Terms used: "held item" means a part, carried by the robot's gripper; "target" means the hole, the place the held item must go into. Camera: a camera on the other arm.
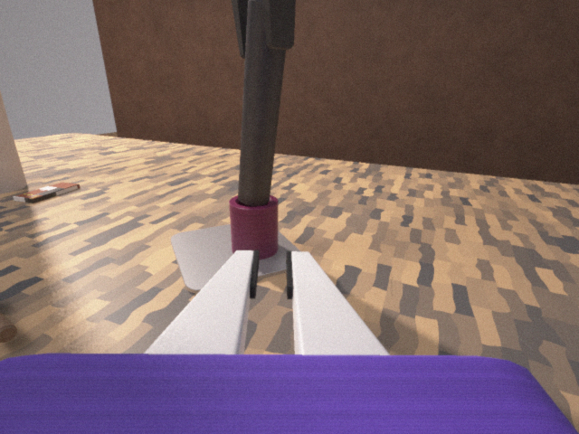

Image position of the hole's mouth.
(253, 200)
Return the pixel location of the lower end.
(253, 198)
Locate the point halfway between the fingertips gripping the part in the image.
(265, 54)
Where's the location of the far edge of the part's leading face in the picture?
(253, 191)
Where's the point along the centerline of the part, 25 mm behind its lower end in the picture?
(256, 166)
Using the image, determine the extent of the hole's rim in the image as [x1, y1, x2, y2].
[238, 195, 269, 206]
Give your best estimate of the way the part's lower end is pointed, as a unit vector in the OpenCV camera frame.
[-0.13, 0.85, 0.51]
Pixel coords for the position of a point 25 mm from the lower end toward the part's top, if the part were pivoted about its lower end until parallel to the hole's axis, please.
(253, 164)
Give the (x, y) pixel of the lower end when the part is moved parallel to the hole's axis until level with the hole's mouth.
(253, 201)
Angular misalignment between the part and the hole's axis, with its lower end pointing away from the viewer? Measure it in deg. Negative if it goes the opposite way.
9
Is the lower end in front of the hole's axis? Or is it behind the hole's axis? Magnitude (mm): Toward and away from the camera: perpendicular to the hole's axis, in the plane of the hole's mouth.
Unclear from this view: somewhere between 3.0 mm in front and 6.0 mm behind. I'd look again from closer, or from another side.
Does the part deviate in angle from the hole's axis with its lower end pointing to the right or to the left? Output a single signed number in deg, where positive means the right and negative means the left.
-5
